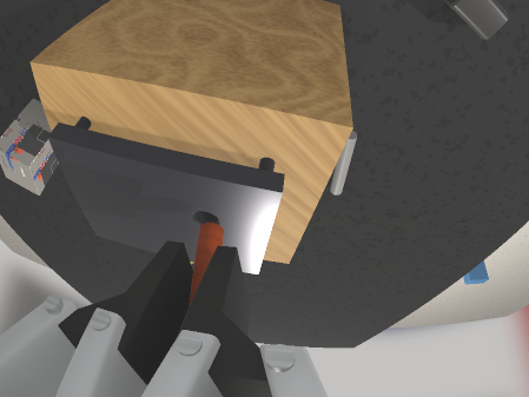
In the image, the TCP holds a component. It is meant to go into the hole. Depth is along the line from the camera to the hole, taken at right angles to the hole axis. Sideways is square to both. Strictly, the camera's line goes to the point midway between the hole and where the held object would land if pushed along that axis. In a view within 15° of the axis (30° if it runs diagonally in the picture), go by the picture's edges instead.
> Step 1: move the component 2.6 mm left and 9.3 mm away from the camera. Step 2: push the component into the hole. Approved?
Not yet. Tilt the component's tail end 4.4 degrees left and 3.3 degrees away from the camera, pivoting on its tip. Then make that move, and slide it straight in.
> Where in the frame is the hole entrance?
(205, 219)
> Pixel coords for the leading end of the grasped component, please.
(212, 226)
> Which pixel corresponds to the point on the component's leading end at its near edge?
(213, 222)
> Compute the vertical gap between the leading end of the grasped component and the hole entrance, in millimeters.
7.0 mm
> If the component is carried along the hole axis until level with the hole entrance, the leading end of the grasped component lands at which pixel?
(216, 207)
